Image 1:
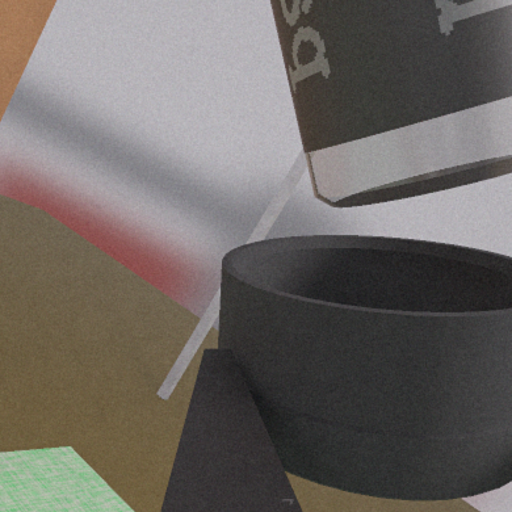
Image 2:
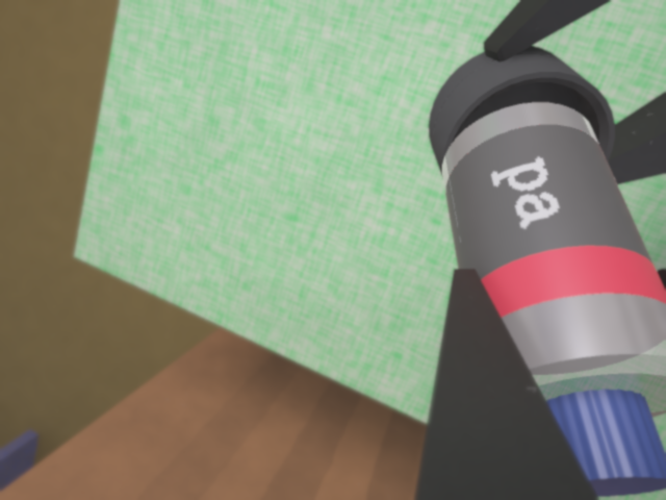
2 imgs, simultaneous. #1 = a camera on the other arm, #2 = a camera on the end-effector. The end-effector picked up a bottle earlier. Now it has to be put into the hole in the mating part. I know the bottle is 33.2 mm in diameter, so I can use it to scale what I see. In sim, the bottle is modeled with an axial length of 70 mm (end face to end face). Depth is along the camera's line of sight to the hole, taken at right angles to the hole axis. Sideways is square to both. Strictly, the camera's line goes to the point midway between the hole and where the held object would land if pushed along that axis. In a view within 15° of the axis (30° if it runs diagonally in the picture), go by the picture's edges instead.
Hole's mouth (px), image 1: [377, 266]
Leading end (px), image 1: [439, 179]
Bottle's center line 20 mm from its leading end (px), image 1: [411, 36]
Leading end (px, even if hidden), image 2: [513, 155]
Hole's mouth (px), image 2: [526, 156]
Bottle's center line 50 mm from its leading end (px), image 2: [574, 359]
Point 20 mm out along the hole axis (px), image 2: [554, 196]
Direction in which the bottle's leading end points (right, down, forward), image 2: [0.01, -0.81, 0.59]
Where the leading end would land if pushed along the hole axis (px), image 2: [500, 134]
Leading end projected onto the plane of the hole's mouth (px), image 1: [426, 257]
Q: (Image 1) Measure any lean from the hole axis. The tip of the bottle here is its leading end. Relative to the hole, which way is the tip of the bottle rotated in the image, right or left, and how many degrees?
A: Right, 17 degrees
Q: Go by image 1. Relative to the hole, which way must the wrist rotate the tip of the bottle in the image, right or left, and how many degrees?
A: Left, 17 degrees
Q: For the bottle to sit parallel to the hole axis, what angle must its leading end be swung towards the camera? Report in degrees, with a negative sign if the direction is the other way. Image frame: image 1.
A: -1
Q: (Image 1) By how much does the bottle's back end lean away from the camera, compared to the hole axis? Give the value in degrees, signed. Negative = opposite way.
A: 1
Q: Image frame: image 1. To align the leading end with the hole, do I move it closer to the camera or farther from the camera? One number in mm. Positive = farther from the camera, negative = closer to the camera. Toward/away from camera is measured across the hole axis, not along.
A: -7.9
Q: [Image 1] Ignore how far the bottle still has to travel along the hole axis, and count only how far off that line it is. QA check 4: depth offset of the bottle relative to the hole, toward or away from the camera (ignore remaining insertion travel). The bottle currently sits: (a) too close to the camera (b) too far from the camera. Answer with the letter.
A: b
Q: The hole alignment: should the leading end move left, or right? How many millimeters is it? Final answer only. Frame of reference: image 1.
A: Left, 6.1 mm
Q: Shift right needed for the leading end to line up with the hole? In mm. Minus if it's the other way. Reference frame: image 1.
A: -6.1
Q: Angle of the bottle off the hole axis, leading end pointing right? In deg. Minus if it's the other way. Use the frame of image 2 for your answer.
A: 11
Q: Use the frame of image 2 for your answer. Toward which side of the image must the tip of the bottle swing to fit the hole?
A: Left
